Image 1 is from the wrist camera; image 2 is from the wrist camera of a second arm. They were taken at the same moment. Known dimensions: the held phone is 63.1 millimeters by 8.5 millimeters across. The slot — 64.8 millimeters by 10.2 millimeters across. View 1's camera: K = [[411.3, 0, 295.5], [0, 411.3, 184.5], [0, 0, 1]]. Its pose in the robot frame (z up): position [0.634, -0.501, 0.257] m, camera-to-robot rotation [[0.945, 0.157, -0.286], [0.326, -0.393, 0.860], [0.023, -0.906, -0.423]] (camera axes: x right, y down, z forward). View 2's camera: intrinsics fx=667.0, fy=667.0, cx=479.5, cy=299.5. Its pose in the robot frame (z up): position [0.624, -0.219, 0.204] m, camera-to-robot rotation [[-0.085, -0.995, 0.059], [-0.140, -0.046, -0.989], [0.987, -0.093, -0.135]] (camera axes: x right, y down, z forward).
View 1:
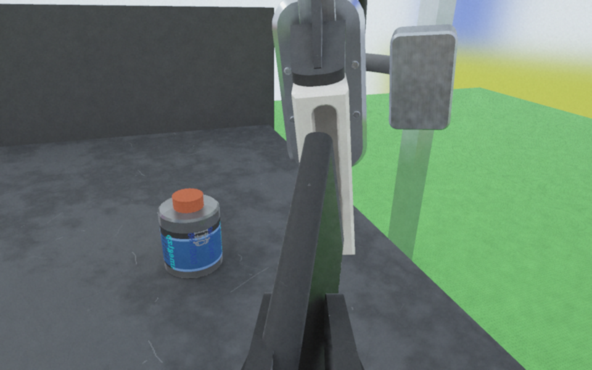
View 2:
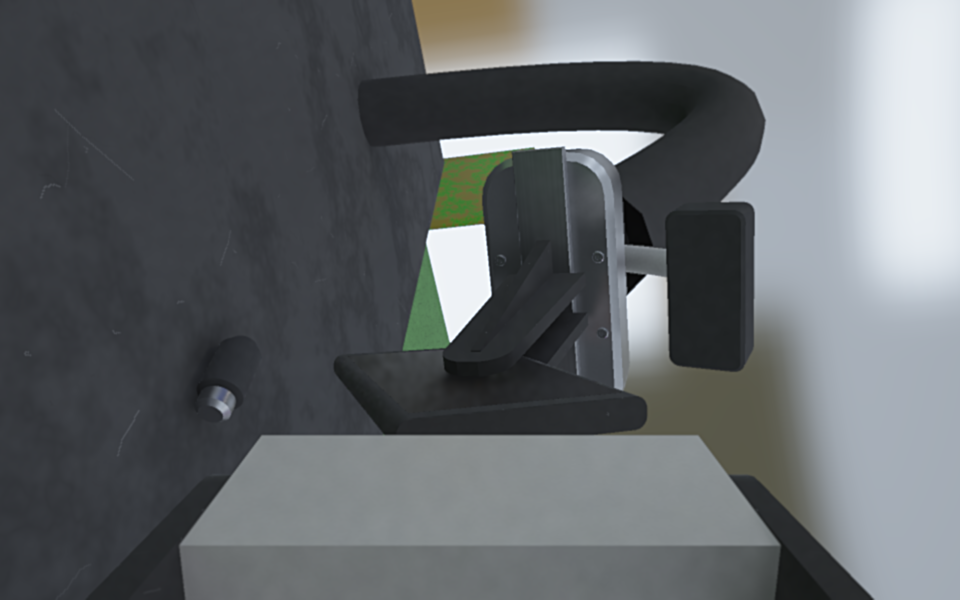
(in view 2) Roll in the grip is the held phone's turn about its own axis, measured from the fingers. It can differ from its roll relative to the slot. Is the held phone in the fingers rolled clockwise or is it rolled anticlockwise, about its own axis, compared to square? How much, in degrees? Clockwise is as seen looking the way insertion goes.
8° anticlockwise
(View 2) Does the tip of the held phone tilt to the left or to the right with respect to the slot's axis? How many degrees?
21° right
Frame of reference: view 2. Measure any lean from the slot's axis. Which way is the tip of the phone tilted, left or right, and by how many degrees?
Right, 21 degrees
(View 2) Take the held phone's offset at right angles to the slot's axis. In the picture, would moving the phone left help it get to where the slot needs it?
Yes
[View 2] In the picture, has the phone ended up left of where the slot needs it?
No
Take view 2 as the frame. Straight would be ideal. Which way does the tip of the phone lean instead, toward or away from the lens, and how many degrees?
Toward the lens, 7°
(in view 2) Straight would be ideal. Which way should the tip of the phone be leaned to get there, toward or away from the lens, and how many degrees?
Away from the lens, 7°
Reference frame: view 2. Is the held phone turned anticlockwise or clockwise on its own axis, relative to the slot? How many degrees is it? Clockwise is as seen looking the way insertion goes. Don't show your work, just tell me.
1° anticlockwise
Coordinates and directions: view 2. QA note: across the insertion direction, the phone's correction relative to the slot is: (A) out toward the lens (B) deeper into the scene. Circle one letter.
A
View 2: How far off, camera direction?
1.6 mm too far from the camera.
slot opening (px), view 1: (328, 179)
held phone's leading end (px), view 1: (327, 196)
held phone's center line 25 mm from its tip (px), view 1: (318, 258)
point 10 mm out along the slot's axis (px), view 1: (329, 191)
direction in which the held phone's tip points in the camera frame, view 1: [0.16, -0.78, 0.61]
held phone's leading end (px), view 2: (530, 425)
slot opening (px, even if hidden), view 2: (494, 479)
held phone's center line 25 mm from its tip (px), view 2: (492, 402)
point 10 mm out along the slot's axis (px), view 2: (493, 455)
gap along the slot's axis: 26.8 mm
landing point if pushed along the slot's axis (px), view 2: (540, 482)
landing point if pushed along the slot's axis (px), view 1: (326, 160)
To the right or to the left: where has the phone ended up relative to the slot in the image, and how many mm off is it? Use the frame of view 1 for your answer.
To the left, 0.9 mm
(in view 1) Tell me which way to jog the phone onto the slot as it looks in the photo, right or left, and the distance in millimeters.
Right, 0.9 millimeters
